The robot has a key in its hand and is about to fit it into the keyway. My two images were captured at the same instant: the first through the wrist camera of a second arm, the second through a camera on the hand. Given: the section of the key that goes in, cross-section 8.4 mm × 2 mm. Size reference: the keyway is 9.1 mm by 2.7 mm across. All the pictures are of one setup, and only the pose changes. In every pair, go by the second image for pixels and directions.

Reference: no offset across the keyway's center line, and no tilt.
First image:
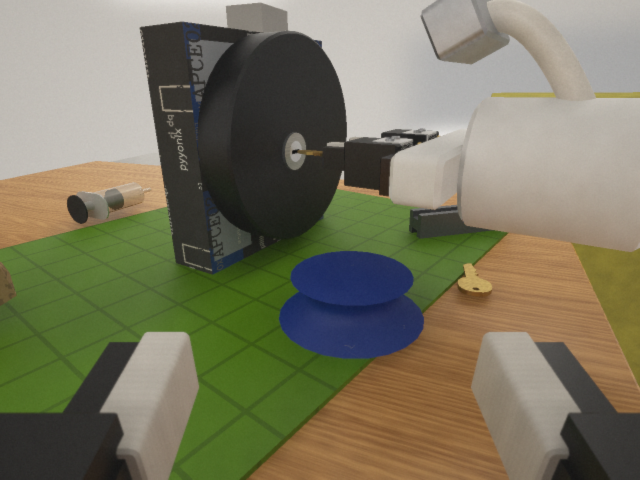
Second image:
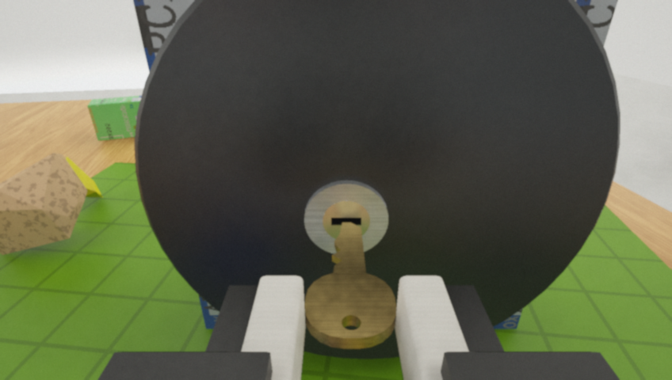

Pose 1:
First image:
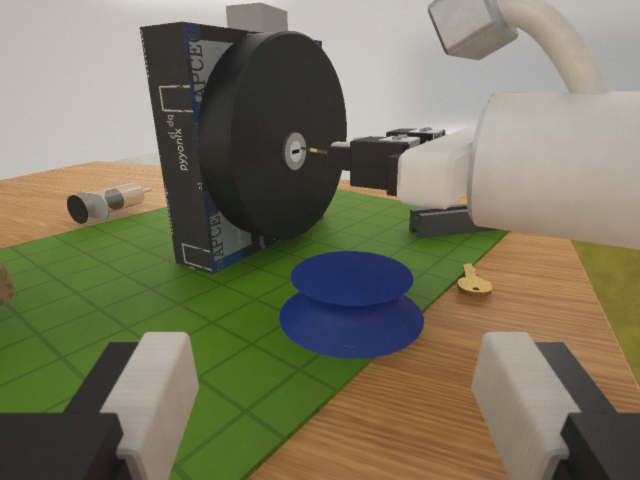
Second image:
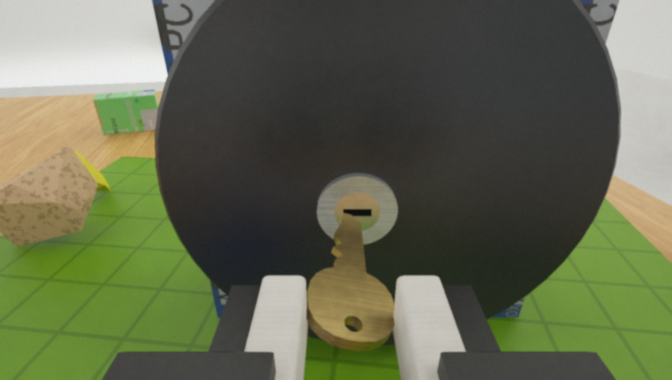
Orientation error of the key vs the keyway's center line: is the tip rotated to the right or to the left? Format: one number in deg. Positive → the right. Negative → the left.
-0.1
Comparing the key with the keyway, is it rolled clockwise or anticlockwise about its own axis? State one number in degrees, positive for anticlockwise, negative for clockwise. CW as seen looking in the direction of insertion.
-14.7
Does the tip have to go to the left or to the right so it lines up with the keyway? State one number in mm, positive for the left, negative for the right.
-3.6
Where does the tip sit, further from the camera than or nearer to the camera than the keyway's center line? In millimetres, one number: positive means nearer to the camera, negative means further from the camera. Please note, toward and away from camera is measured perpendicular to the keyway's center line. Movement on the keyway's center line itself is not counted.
3.6
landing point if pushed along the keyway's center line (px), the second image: (345, 203)

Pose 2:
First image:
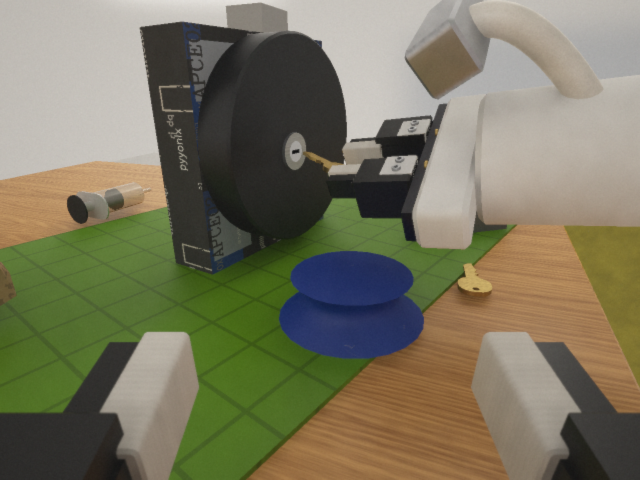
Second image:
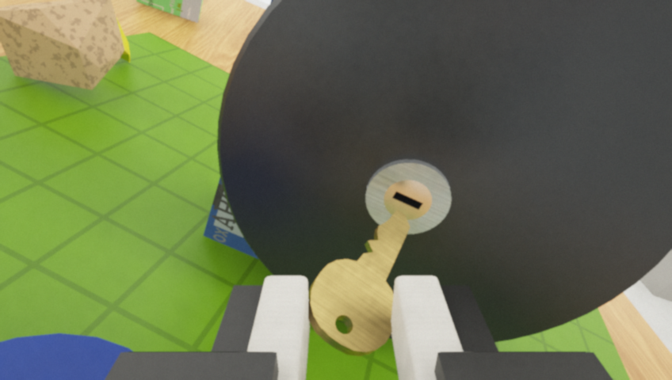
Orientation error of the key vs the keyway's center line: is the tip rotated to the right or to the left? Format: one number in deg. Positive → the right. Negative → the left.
17.3
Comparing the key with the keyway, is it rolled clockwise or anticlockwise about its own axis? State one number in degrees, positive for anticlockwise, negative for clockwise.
-3.5
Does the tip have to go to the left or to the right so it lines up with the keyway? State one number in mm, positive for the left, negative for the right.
-2.4
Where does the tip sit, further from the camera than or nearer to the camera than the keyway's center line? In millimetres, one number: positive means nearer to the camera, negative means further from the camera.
1.3
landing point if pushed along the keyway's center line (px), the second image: (399, 196)

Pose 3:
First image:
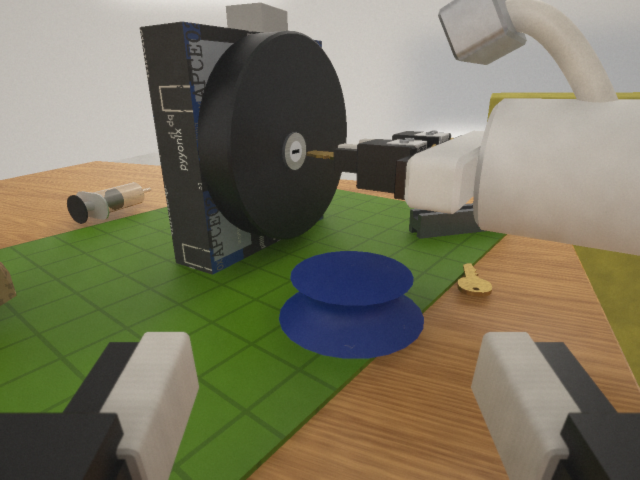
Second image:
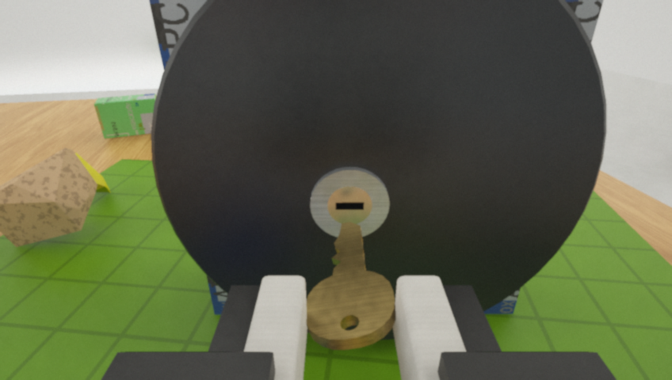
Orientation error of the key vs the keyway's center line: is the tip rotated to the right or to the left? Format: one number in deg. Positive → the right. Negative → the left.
0.0
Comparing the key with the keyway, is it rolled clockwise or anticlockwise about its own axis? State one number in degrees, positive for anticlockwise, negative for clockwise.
12.1
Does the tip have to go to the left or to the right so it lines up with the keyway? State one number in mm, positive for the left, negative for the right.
-1.3
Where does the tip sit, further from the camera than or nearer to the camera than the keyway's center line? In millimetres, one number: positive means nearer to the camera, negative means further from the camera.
-0.5
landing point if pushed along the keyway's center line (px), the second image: (345, 207)

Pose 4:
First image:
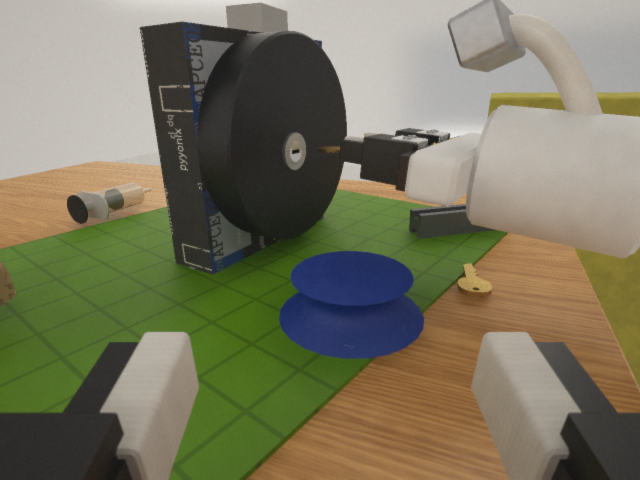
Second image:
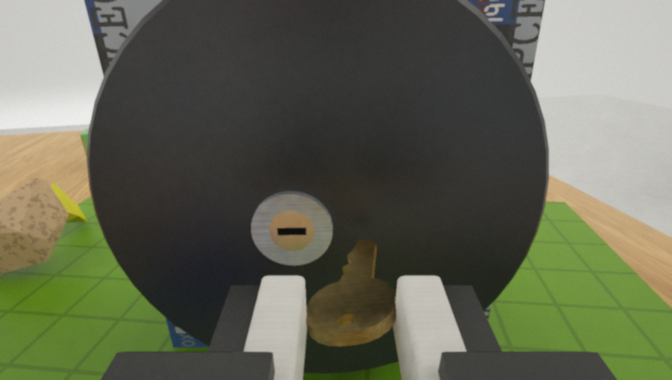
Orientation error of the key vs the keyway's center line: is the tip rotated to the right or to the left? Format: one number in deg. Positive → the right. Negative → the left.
8.5
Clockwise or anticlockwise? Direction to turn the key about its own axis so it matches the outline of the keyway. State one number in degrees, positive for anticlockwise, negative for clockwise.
-11.8
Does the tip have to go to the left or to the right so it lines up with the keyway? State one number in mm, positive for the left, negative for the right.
21.9
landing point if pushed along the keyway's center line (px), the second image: (361, 233)

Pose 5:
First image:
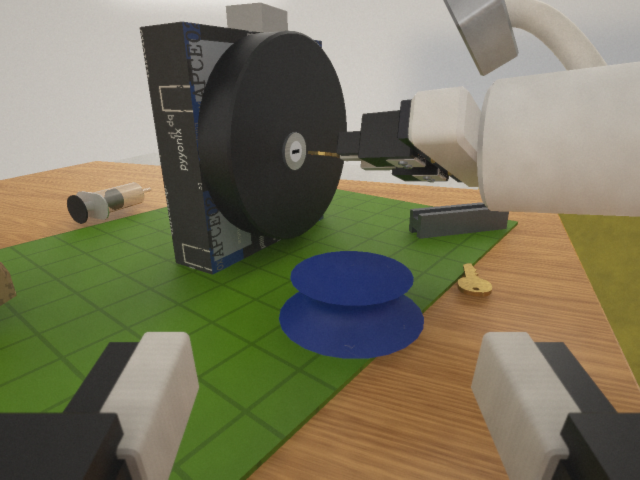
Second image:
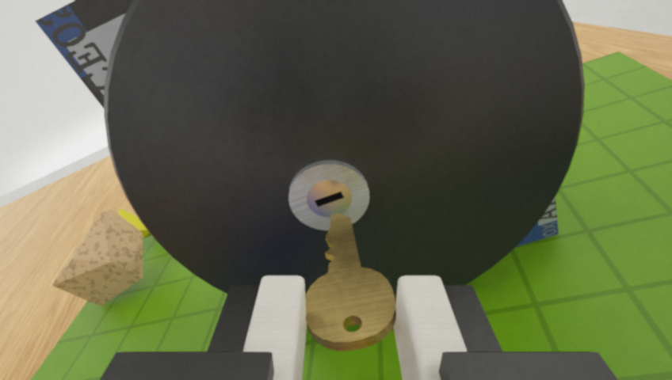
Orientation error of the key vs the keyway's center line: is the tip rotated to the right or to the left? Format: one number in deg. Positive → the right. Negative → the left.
-3.2
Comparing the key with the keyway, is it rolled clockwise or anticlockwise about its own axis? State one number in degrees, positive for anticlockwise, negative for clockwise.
-12.8
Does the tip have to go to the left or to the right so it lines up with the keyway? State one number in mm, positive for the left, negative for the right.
1.6
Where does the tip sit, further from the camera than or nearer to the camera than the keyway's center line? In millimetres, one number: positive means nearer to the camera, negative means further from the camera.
0.4
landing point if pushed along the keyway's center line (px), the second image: (334, 197)
